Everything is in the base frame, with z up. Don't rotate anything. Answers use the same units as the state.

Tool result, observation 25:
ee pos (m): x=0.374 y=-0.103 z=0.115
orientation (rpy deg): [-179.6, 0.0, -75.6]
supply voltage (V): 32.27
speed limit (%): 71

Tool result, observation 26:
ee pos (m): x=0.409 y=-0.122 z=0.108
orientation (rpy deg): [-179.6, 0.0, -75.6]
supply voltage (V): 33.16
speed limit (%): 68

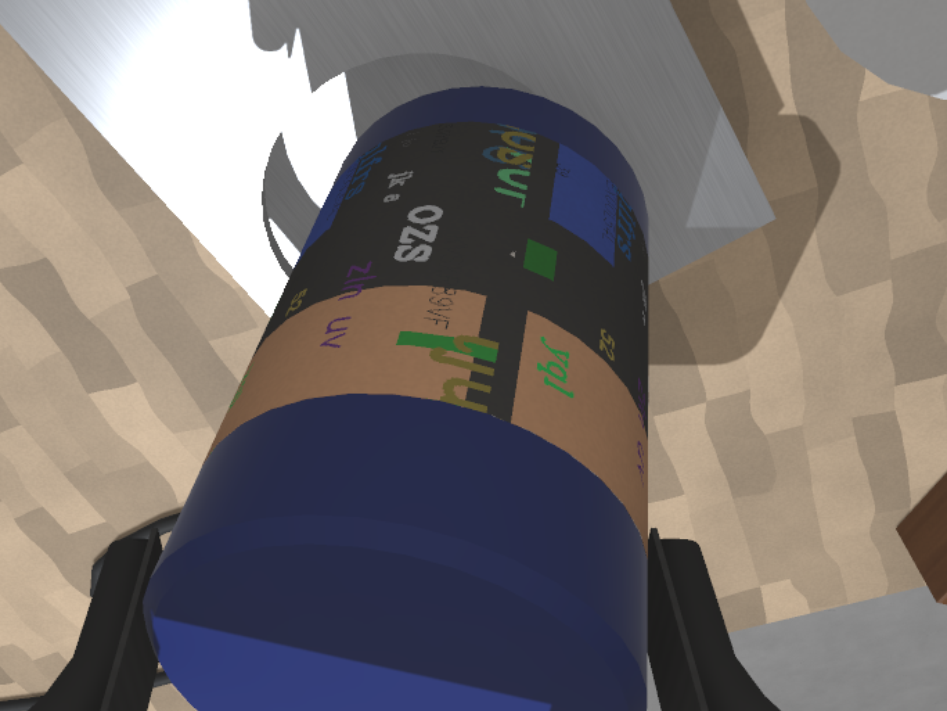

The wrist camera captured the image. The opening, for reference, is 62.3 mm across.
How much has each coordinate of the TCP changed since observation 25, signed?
x=0.035 y=-0.019 z=-0.007
